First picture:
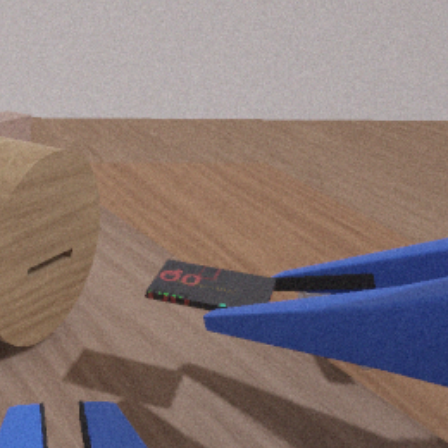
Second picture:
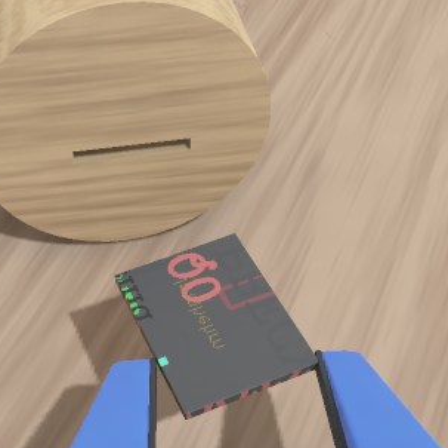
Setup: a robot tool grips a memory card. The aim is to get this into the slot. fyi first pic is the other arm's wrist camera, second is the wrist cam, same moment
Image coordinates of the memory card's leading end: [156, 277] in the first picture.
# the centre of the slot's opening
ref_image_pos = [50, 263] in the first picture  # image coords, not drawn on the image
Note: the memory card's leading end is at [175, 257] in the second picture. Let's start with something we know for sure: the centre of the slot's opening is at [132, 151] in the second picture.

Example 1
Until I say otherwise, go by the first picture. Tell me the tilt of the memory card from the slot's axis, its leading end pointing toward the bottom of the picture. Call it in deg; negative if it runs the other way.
+5
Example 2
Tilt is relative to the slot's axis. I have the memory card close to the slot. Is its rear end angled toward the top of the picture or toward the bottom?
Top
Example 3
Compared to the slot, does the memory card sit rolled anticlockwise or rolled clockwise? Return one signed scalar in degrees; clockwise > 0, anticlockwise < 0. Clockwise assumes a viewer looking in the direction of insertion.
-4
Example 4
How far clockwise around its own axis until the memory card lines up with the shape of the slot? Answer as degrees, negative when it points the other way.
+4
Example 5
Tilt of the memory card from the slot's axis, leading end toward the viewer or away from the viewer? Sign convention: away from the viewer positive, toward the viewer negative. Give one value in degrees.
-11
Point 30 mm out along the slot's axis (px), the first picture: [134, 288]
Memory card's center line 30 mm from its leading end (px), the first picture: [262, 297]
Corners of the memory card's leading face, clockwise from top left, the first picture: [167, 259], [166, 265], [144, 297], [145, 291]
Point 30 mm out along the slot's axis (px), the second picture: [158, 253]
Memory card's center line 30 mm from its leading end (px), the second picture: [247, 381]
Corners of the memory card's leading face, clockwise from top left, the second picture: [114, 274], [234, 232], [234, 240], [115, 282]
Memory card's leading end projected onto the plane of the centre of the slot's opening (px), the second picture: [141, 134]
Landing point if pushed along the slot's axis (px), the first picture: [55, 248]
